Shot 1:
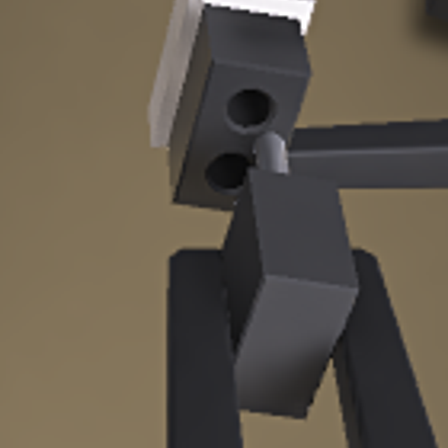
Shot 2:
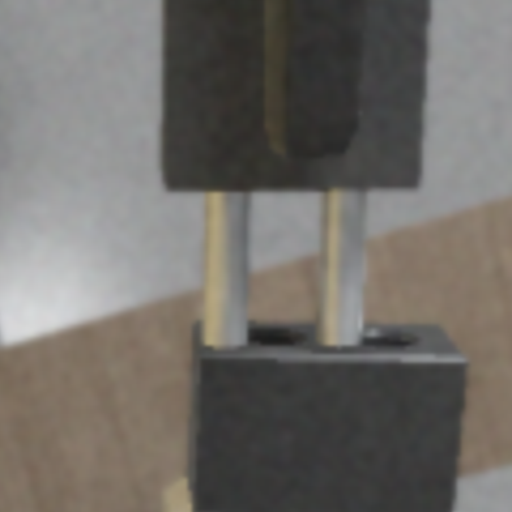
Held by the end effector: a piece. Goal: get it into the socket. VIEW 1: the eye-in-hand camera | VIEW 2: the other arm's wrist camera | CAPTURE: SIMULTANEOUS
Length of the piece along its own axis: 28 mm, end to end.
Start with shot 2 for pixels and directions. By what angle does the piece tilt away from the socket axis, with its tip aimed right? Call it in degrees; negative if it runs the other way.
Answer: 2
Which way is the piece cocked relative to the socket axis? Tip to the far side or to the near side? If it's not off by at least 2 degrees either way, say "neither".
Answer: neither
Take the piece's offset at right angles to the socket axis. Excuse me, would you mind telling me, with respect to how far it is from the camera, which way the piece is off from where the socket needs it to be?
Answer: Too near the camera
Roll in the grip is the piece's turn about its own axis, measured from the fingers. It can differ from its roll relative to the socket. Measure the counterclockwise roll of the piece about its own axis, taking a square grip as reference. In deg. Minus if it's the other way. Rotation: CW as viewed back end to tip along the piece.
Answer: -11
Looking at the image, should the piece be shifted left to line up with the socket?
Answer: No
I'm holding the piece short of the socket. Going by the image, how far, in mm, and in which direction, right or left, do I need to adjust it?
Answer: 3 mm, right
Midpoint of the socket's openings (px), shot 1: (240, 142)
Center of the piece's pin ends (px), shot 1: (259, 175)
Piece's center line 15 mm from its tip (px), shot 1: (272, 262)
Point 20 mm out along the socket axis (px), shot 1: (257, 255)
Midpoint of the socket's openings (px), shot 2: (326, 337)
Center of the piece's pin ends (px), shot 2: (281, 341)
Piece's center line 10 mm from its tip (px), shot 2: (285, 198)
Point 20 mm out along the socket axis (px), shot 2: (345, 48)
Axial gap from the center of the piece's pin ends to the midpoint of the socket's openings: 0 mm
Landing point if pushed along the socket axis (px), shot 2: (281, 346)
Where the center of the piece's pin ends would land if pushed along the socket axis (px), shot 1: (258, 174)
